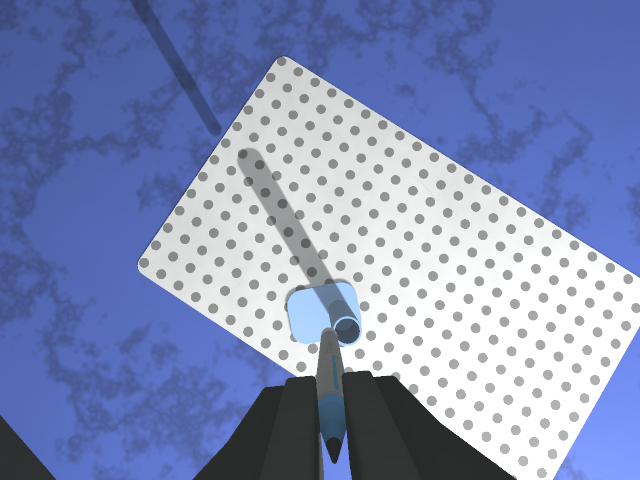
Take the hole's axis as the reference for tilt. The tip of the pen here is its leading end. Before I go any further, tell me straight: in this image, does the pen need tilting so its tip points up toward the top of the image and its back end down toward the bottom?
Yes
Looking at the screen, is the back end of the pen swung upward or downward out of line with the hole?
upward
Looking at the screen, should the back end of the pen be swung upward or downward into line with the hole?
downward
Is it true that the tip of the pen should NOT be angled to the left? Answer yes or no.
no
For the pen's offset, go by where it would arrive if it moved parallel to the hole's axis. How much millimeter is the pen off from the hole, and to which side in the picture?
11 mm to the left
